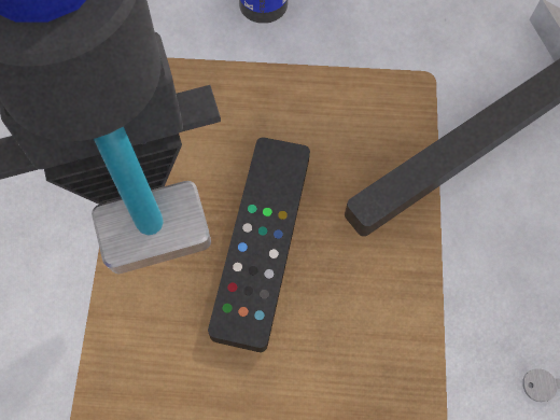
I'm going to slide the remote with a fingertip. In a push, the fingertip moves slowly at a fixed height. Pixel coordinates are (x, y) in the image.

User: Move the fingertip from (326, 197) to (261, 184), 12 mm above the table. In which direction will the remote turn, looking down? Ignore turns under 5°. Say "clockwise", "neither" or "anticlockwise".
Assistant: anticlockwise
